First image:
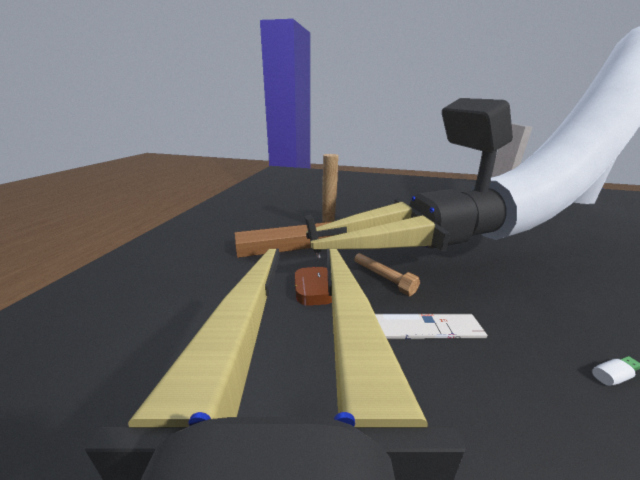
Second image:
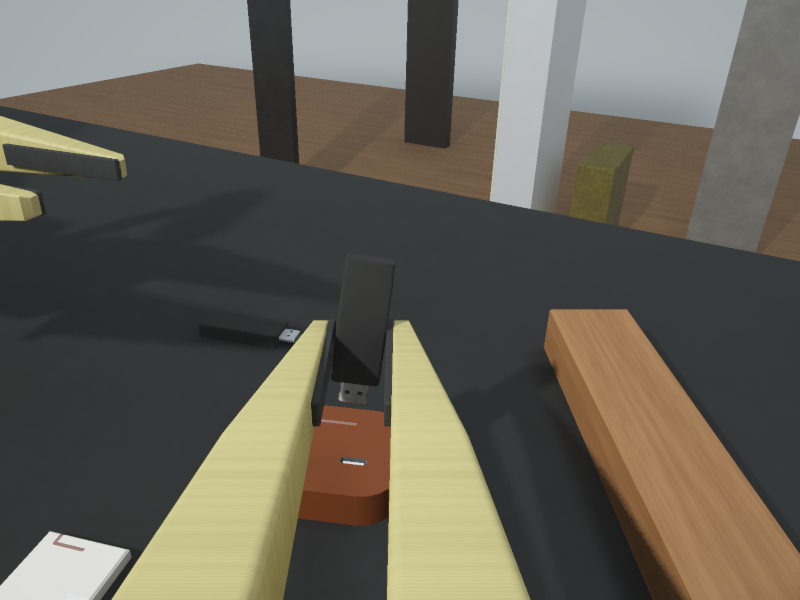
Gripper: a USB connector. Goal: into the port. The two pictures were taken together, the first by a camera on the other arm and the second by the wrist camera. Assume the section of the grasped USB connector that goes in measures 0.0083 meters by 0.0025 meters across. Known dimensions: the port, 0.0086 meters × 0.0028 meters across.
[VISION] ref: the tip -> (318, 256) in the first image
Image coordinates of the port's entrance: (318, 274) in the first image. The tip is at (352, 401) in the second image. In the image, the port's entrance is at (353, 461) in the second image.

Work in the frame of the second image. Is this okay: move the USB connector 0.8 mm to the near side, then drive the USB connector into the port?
No. Swing the USB connector's rear end 8° left and 11° to the near side, pivoting on its tip. Twist it 8° clockwise, as seen from its rear end. Then make that move, and push it straight in.
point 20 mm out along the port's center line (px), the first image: (319, 258)
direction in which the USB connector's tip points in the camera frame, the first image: [0.21, 0.90, 0.39]
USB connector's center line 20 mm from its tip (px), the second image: (360, 337)
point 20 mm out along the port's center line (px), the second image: (352, 410)
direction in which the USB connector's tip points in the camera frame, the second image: [-0.14, 0.95, 0.29]
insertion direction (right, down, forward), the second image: [-0.02, 0.87, 0.48]
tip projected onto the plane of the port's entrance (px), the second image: (353, 459)
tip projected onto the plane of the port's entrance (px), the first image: (318, 274)

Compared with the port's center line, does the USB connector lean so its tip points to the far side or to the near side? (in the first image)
near side

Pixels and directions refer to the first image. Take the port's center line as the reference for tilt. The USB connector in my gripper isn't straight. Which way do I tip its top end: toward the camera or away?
Toward the camera.
